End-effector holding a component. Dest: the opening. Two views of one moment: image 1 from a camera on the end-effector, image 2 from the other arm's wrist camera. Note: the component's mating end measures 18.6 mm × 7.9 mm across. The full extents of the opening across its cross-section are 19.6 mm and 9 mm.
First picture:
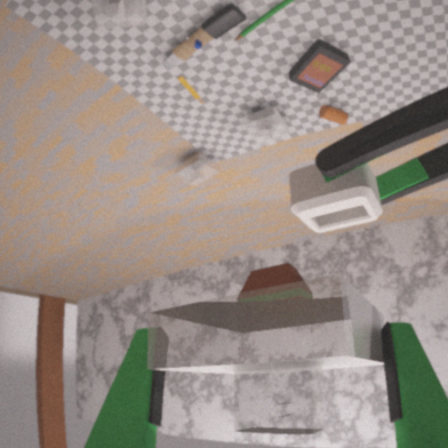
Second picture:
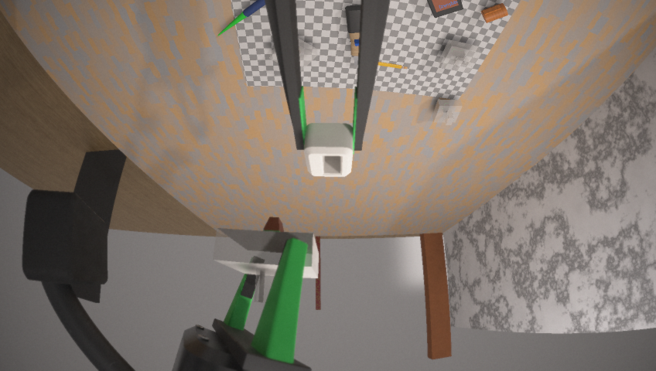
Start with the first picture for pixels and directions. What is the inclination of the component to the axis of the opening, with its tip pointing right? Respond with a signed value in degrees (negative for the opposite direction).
0
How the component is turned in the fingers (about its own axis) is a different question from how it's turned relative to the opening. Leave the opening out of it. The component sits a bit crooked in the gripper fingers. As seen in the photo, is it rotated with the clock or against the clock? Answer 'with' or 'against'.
against
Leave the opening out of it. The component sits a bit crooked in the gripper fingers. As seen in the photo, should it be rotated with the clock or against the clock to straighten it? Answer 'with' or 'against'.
with
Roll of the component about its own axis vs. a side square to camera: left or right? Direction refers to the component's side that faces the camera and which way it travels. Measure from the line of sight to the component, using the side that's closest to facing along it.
Left
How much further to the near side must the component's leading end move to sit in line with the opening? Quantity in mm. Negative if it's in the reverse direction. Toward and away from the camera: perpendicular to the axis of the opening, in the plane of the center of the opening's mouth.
-21.9
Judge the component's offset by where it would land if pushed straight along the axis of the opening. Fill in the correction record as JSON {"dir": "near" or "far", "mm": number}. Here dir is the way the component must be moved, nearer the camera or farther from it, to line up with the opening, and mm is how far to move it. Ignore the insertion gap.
{"dir": "far", "mm": 21.9}
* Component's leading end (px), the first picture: x=273, y=269
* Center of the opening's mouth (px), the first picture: x=340, y=217
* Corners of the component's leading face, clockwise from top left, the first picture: x=251, y=270, x=288, y=262, x=295, y=267, x=260, y=275
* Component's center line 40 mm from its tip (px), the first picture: x=278, y=420
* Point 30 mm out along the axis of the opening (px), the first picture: x=348, y=299
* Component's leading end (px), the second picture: x=276, y=220
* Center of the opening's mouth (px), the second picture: x=331, y=166
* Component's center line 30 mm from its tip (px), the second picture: x=271, y=278
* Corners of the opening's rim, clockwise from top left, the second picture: x=322, y=156, x=340, y=156, x=340, y=174, x=323, y=174
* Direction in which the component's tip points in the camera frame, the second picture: [0.02, -0.91, 0.42]
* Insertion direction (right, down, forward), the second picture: [0.02, -0.91, 0.41]
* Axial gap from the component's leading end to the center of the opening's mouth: 25.6 mm
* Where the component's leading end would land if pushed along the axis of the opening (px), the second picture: x=280, y=175
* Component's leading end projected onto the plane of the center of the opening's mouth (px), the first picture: x=270, y=189
